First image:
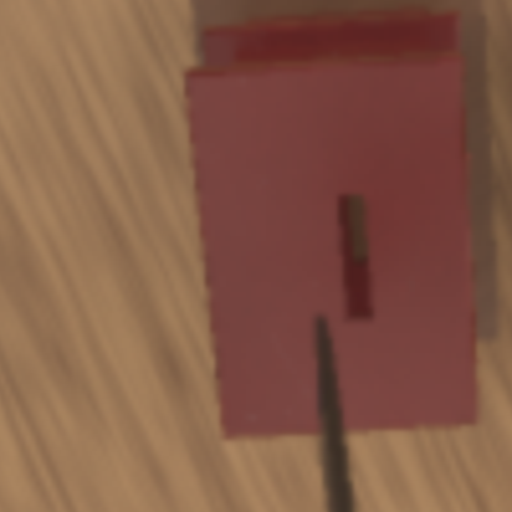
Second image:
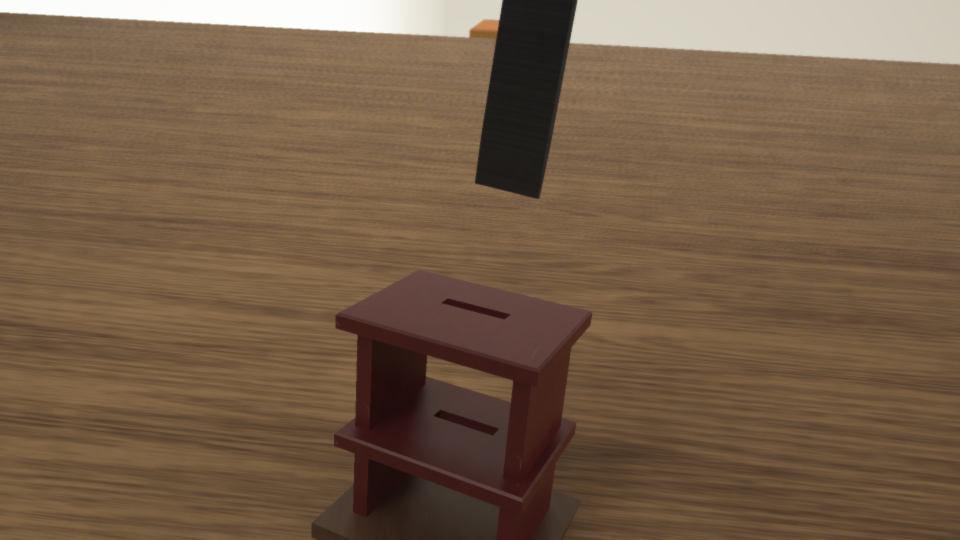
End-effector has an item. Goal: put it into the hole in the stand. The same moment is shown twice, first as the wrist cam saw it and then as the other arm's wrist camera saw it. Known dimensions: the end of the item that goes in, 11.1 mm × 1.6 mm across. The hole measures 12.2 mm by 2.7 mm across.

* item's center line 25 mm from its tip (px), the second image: x=535, y=24
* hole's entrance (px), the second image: x=475, y=308
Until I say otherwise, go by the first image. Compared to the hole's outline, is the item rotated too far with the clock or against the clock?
with
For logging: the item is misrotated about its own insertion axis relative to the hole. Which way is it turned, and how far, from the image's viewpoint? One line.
clockwise 2.5 degrees
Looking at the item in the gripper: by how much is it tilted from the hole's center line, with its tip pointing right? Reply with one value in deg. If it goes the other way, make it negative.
-4.6
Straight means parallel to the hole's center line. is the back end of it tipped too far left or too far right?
right
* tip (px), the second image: x=506, y=190
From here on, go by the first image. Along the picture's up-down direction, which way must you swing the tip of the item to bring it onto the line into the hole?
Downward
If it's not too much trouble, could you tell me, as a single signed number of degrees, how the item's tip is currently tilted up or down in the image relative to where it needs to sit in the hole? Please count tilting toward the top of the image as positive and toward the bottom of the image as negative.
+2.6°
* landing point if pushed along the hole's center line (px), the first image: x=331, y=309
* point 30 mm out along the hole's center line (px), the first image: x=345, y=342
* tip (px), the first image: x=322, y=373
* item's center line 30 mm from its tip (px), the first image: x=337, y=490
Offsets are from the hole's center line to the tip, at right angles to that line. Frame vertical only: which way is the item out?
Toward the bottom
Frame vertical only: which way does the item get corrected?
Toward the top
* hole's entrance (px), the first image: x=355, y=258
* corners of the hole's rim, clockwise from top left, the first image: x=336, y=195, x=364, y=194, x=373, y=319, x=346, y=321
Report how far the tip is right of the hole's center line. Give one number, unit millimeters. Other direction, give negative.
-2.6
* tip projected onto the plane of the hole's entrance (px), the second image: x=494, y=320
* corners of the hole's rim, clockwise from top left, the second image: x=440, y=303, x=447, y=298, x=511, y=314, x=504, y=319
